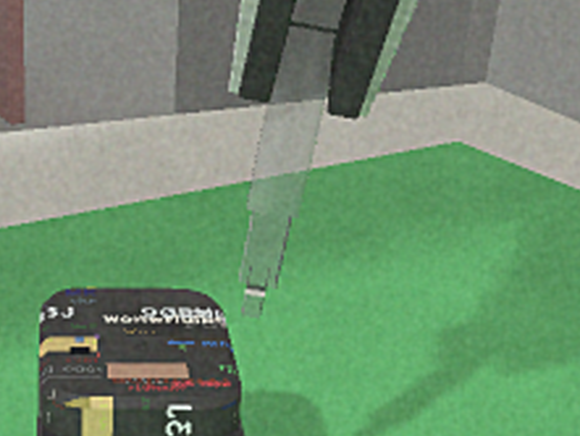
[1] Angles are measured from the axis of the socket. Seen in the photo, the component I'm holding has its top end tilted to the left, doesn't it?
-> No

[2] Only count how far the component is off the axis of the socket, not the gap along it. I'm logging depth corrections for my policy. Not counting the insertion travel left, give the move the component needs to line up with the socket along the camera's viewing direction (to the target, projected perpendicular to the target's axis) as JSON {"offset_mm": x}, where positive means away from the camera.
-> {"offset_mm": -5.2}

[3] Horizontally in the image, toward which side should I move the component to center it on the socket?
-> The left.

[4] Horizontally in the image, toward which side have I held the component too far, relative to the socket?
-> The right.
